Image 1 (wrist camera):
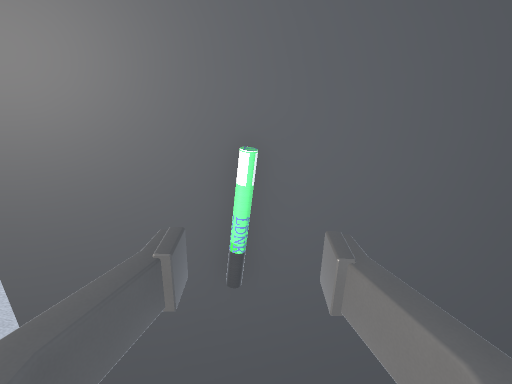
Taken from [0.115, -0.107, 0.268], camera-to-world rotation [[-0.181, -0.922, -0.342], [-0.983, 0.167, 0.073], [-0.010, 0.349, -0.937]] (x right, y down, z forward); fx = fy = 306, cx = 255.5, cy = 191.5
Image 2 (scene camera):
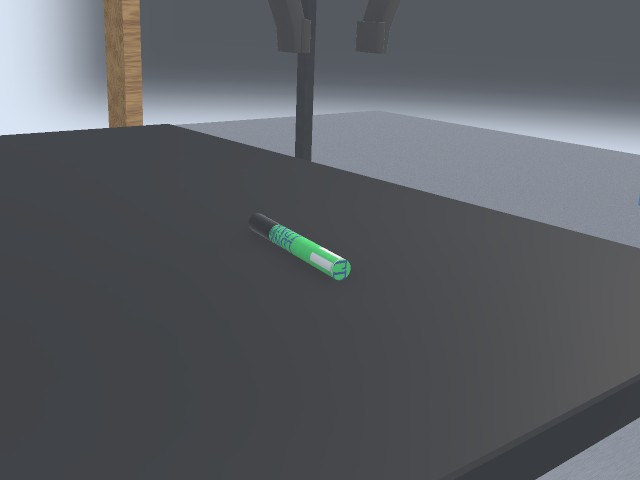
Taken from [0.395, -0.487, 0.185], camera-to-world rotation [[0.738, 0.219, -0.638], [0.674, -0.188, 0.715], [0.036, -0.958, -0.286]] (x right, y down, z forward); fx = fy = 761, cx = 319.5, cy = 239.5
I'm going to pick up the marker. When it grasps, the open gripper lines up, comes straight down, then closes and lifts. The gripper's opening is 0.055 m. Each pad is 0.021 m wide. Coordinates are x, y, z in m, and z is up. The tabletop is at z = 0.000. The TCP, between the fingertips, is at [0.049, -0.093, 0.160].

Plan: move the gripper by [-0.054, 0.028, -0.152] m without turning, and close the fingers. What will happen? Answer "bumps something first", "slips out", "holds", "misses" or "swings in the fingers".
holds

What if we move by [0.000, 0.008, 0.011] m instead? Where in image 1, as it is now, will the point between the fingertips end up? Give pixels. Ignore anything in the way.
[232, 274]

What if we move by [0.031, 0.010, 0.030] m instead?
[196, 223]
